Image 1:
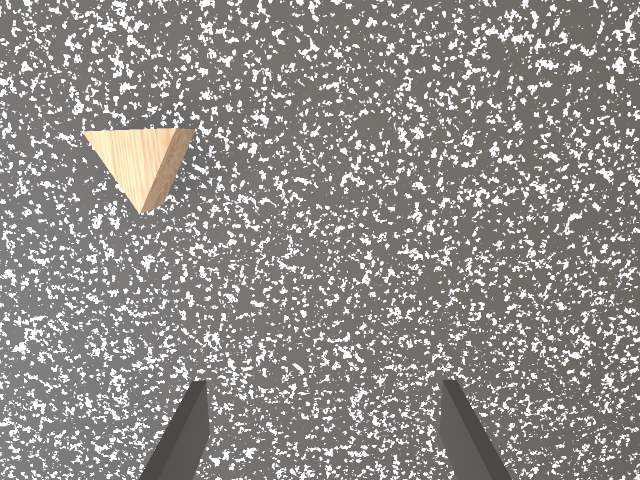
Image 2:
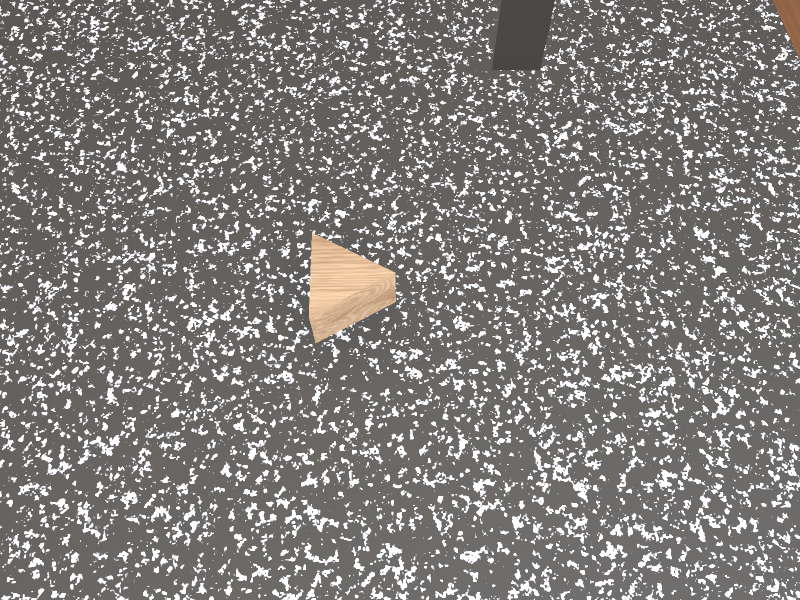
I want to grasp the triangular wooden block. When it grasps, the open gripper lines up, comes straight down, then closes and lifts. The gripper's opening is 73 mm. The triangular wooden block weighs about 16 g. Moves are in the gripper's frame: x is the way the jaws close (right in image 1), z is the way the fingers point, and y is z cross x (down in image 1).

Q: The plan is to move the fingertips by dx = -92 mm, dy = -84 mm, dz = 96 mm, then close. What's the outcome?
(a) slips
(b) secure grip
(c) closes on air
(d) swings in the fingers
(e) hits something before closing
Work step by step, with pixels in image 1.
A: Open fingertips: (58, 136) and (208, 135)
Their height above the table: 20 mm
Way in: clear.
The fingers overlap it by 12 mm from their tips.
Width at the pads: 43 mm
Once gripped, the pads press on it head-on.
Weight: about 16 g
Center of mass: (146, 157), 10 mm horizontally from the middle of where it's gripped
The pads can hold that.
Answer: b

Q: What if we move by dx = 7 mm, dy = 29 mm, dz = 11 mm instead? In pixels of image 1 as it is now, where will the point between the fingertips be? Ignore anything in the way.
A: (345, 461)

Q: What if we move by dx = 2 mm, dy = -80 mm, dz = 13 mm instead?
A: (328, 147)

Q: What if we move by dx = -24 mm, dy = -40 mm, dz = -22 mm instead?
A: (228, 315)

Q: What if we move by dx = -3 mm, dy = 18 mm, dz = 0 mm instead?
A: (314, 456)

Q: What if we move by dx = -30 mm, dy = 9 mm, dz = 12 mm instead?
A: (236, 409)

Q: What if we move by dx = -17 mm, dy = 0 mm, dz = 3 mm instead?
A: (272, 400)

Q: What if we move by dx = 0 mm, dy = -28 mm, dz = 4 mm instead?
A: (323, 318)
